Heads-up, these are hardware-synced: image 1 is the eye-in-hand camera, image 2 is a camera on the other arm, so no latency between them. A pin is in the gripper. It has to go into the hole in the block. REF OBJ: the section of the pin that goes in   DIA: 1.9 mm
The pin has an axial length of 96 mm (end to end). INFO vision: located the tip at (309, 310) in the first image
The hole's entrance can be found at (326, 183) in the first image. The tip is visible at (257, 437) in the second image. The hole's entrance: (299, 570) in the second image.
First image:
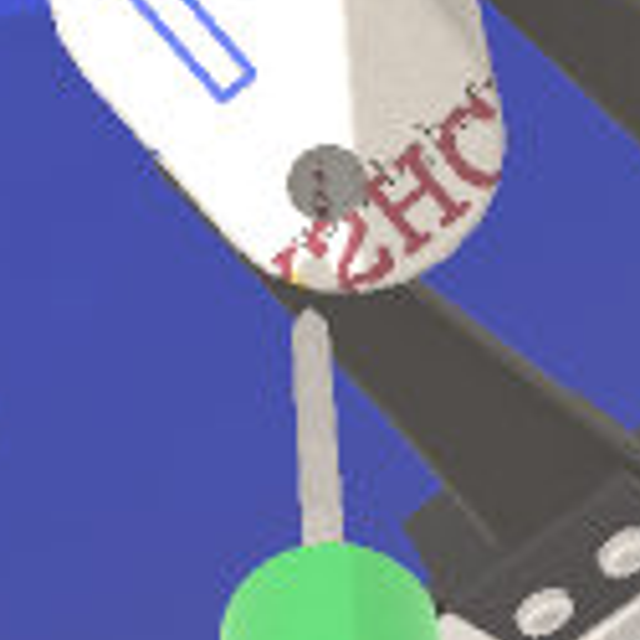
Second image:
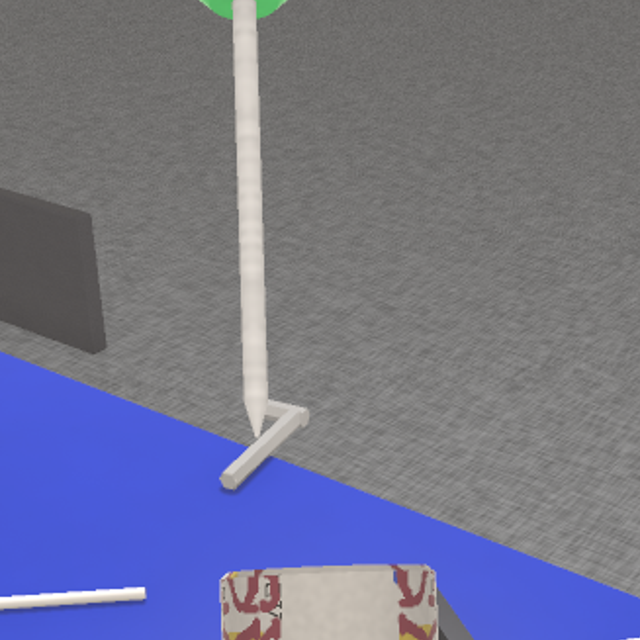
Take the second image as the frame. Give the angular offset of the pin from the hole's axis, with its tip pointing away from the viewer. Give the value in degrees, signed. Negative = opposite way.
-1
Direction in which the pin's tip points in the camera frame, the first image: [-0.01, -0.54, 0.84]

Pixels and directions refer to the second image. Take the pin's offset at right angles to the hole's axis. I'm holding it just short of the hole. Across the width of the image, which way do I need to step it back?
To the right.

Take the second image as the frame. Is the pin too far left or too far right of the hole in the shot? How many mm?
Left, 3 mm

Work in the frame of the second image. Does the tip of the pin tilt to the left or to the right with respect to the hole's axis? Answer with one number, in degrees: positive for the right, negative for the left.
0

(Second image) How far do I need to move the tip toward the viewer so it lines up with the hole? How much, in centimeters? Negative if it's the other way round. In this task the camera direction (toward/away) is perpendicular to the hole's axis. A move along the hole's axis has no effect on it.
-0.1

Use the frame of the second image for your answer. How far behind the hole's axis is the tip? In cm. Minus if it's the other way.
-0.1
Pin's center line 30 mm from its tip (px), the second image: (246, 70)
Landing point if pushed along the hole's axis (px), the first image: (304, 235)
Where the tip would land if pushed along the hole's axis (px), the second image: (262, 571)
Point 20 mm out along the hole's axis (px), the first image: (338, 327)
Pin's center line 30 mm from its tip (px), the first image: (324, 564)
